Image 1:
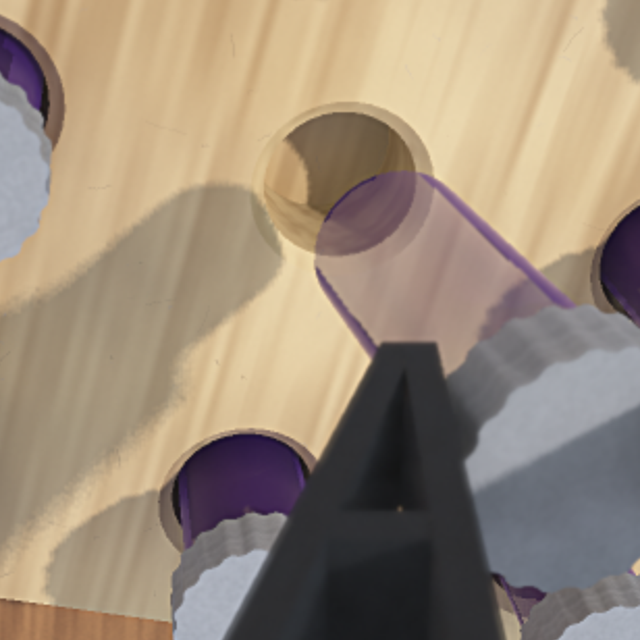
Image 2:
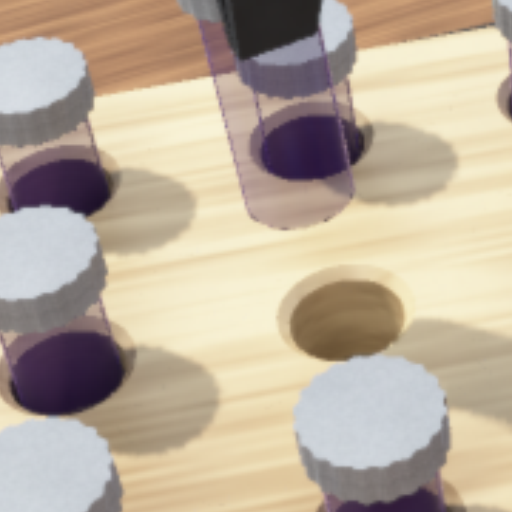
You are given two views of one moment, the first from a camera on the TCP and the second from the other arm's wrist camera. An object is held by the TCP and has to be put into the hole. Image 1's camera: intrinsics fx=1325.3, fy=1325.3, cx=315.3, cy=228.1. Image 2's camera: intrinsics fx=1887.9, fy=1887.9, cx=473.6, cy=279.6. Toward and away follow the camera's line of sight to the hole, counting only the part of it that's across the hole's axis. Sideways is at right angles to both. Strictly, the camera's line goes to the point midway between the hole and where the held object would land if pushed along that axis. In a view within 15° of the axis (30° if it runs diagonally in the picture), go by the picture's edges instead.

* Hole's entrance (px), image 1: (343, 191)
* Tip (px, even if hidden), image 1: (389, 244)
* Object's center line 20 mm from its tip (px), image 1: (462, 327)
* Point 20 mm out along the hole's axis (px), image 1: (372, 255)
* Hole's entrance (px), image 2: (345, 311)
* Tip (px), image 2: (301, 201)
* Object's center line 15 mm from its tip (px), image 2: (282, 120)
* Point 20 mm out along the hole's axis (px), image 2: (330, 222)
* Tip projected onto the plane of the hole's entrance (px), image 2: (323, 317)
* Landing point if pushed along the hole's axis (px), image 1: (349, 162)

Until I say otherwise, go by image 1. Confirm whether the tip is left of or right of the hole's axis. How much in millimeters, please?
2.2 mm right

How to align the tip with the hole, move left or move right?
Left

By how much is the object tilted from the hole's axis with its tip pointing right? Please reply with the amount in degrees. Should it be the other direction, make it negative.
-8

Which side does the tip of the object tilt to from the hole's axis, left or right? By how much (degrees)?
8° left

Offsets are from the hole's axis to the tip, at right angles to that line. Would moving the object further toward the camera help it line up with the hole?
No

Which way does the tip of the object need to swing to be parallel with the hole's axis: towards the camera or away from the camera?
Away

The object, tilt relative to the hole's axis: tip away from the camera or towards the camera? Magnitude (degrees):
4° towards

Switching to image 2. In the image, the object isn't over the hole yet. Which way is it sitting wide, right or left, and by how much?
Left, 3.9 mm

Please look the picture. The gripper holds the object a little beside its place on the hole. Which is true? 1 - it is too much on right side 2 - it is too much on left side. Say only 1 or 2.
2
